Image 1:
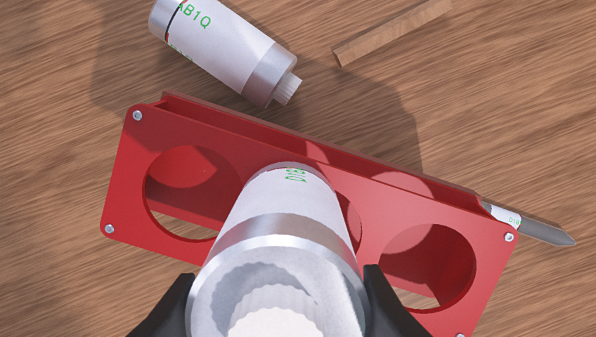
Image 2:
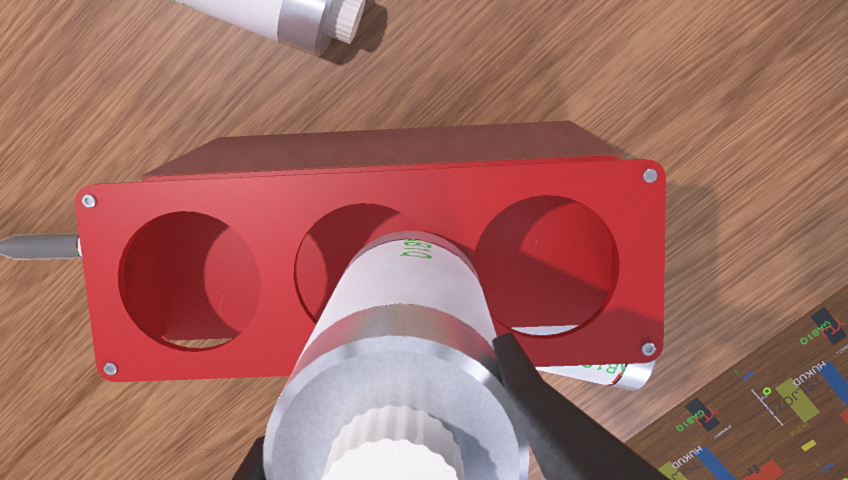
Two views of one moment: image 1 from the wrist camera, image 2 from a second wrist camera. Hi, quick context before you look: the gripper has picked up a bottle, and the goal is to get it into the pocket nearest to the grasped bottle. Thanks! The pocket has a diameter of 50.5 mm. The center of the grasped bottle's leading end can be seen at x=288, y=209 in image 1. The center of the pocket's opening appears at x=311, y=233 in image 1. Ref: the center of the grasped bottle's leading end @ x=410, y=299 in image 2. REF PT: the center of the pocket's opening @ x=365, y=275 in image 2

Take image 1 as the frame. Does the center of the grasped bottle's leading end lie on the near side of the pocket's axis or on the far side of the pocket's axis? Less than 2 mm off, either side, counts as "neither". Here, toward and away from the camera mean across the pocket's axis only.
near side
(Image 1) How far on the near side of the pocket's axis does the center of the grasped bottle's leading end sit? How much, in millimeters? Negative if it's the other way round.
12.9
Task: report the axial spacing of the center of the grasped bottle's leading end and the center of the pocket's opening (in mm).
2.0 mm
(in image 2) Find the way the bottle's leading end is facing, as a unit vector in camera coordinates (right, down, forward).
[0.01, -0.20, 0.98]
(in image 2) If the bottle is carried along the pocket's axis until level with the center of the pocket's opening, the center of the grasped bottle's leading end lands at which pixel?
x=410, y=298
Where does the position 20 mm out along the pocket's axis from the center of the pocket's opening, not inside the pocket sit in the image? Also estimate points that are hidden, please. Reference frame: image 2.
x=359, y=288
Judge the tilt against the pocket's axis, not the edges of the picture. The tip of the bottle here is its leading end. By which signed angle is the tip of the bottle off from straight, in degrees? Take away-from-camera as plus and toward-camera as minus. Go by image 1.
+3°
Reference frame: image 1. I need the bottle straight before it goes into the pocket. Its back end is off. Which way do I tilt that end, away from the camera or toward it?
Away from the camera.
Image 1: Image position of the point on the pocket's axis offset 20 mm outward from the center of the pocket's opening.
x=312, y=249
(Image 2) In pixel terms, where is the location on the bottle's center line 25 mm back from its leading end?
x=408, y=322
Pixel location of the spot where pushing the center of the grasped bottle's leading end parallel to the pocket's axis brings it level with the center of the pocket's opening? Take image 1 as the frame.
x=288, y=208
